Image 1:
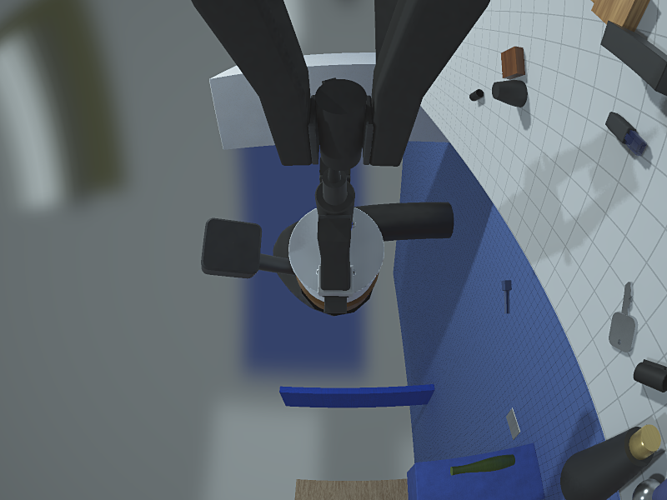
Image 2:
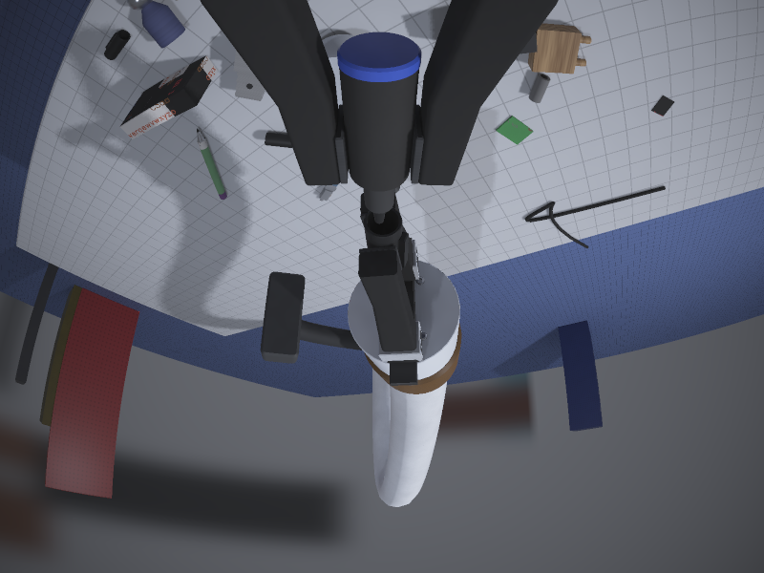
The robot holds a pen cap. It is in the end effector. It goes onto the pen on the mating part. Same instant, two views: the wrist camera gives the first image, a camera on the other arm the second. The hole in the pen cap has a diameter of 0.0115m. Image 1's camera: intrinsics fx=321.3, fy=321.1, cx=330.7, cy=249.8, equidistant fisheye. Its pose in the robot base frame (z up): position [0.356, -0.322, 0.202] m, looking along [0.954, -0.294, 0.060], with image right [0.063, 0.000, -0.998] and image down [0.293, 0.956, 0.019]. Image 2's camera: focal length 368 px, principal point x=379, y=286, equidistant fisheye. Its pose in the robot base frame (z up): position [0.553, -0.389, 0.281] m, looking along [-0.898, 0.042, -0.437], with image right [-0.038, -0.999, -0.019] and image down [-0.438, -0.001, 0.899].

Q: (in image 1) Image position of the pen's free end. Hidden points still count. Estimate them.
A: x=333, y=163

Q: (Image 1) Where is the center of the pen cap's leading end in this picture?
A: x=340, y=154

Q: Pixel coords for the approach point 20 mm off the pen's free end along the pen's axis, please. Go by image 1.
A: x=332, y=130

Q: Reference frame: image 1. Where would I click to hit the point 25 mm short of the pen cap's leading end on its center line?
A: x=340, y=104

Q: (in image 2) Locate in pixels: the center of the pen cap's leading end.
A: x=382, y=221

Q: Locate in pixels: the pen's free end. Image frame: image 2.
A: x=379, y=220

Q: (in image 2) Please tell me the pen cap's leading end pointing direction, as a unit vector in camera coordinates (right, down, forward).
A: [-0.05, -0.40, -0.91]

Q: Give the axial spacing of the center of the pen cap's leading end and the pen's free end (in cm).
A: 0.4 cm

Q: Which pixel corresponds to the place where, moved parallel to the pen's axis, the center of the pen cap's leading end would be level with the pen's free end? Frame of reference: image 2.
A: x=383, y=214

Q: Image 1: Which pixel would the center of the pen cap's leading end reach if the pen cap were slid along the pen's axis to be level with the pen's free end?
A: x=340, y=160

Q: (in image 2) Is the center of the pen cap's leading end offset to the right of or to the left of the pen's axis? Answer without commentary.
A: right

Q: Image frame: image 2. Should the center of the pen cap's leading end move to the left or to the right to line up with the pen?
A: left

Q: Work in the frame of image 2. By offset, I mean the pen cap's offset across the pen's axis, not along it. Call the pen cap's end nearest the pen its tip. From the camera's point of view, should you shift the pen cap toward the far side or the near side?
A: The near side

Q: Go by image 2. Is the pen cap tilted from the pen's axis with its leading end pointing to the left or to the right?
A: left

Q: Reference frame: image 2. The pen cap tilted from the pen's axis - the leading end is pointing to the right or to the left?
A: left
